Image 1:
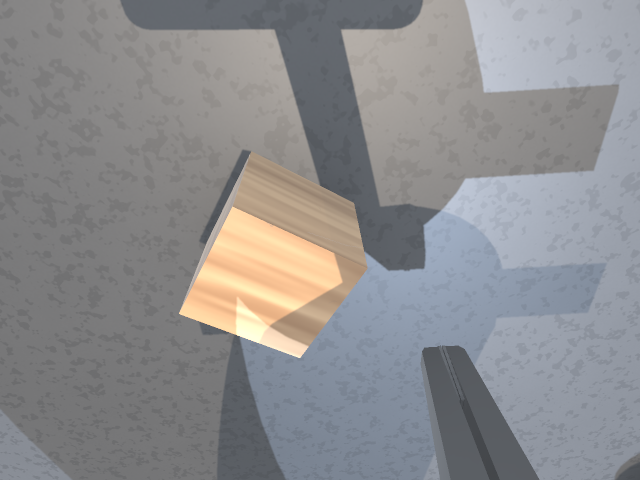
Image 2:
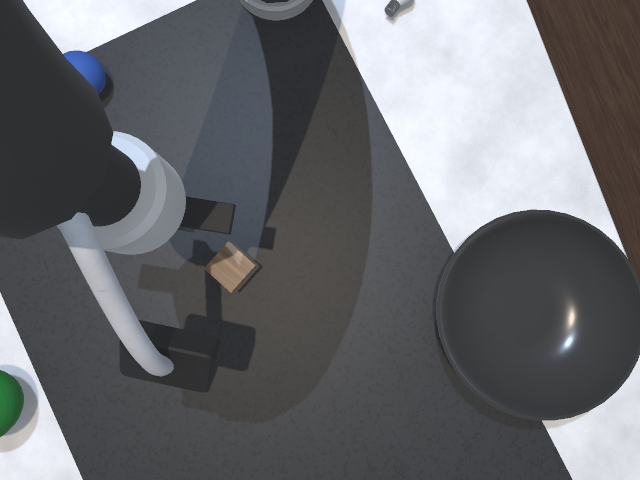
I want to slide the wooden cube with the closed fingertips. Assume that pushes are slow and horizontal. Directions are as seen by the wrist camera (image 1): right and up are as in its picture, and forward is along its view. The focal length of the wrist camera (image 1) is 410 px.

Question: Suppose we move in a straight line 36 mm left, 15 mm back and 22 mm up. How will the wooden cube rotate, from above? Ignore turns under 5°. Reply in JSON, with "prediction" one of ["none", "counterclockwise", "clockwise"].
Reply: {"prediction": "counterclockwise"}

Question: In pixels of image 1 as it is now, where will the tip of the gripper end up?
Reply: [313, 280]

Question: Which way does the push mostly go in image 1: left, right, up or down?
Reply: left

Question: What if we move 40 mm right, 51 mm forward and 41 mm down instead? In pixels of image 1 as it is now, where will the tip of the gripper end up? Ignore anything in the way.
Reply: [501, 418]

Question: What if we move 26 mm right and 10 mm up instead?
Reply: [532, 317]

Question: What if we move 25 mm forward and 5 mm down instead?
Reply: [419, 346]

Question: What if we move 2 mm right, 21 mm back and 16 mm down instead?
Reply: [476, 445]
